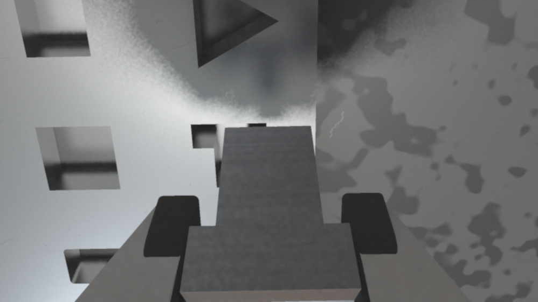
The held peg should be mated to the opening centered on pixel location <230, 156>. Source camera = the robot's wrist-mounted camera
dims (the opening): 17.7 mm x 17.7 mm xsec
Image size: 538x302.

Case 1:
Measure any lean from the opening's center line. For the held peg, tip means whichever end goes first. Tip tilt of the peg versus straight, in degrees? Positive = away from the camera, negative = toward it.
-4°
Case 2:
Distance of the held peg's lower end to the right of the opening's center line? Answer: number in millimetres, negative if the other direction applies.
8.3
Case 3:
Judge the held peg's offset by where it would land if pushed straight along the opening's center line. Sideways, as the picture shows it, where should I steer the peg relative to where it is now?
Further left
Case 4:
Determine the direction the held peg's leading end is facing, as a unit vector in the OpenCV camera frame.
[-0.01, -0.54, 0.84]
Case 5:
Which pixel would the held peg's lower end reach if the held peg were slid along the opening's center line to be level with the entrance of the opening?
(268,107)
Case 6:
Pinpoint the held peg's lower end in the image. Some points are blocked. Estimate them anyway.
(268,160)
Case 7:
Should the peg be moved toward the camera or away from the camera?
away from the camera
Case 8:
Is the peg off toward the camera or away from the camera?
toward the camera
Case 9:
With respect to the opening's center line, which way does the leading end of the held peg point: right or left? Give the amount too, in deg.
1° left
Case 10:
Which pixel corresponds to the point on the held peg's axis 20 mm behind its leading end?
(269,227)
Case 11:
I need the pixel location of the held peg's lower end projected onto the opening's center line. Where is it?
(224,214)
